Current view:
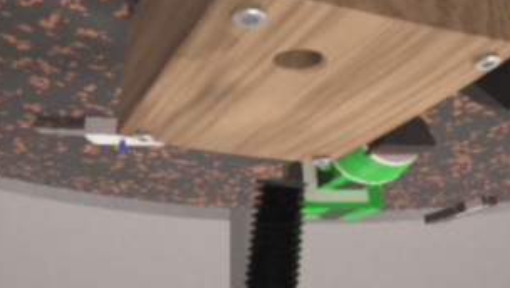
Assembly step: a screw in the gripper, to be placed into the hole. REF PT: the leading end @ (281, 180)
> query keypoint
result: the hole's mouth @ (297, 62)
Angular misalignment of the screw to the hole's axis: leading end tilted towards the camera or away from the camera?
Towards
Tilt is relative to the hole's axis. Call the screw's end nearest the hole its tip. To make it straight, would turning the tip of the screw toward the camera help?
No
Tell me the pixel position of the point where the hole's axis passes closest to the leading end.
(304, 186)
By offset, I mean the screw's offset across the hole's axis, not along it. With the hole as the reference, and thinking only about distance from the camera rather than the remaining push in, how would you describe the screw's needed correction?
Further from the camera
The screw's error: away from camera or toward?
Toward the camera.
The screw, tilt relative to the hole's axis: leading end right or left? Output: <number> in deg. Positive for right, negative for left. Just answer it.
+7
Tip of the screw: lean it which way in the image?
Left
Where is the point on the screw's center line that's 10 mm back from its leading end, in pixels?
(275, 247)
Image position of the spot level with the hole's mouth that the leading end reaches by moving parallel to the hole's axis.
(277, 51)
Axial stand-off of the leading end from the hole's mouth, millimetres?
22 mm
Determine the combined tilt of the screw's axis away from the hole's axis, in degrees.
17 degrees
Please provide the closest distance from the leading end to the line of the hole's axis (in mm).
6 mm
